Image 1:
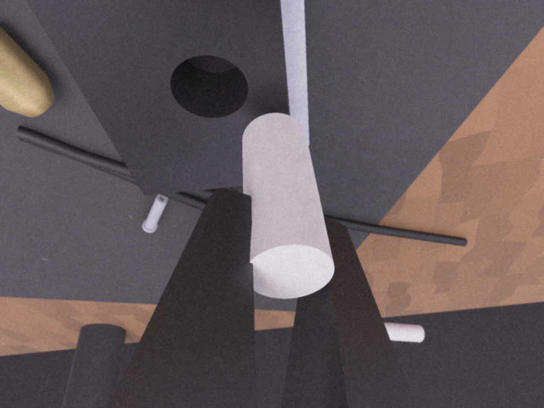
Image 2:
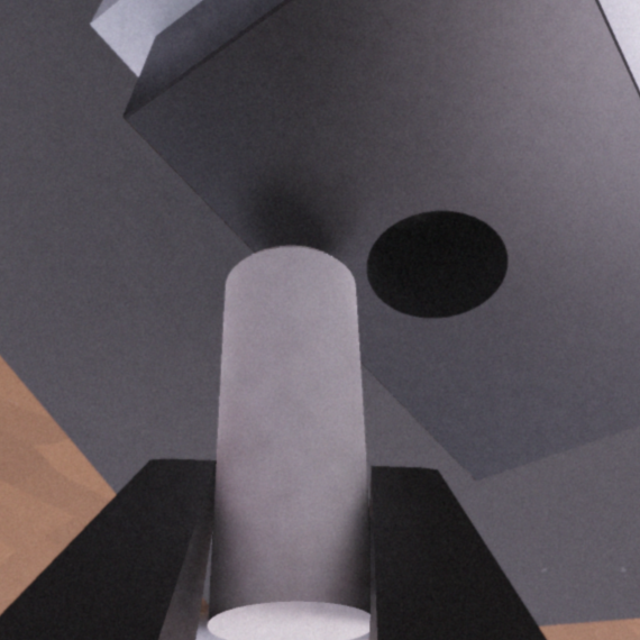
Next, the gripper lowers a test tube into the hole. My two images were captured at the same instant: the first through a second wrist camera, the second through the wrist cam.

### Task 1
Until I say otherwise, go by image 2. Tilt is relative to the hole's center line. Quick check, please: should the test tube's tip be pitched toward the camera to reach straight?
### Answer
No
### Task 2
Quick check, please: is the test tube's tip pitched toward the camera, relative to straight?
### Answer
Yes
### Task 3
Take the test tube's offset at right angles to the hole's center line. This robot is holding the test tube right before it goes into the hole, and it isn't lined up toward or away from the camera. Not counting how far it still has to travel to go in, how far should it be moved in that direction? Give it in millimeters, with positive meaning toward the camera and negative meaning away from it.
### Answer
-3 mm
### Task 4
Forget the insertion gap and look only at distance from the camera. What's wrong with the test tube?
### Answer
Too close to the camera.
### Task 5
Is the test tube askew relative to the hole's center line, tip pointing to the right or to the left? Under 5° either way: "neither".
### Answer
neither
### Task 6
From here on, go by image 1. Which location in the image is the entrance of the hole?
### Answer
x=209, y=89
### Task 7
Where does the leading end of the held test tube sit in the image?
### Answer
x=274, y=138
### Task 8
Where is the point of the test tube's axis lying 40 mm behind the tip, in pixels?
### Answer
x=288, y=264
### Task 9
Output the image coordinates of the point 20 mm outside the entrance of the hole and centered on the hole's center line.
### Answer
x=204, y=150
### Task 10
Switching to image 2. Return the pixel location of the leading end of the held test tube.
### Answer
x=290, y=284
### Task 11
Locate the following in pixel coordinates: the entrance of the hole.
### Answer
x=436, y=268
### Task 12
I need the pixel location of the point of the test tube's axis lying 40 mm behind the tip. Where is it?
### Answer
x=292, y=605
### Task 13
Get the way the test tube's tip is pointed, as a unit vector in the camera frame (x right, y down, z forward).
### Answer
[-0.03, -0.83, 0.55]
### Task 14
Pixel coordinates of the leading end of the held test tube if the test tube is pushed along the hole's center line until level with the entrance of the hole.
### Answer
x=294, y=252
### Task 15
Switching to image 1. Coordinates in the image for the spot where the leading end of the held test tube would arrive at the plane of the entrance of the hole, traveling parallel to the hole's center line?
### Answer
x=273, y=121
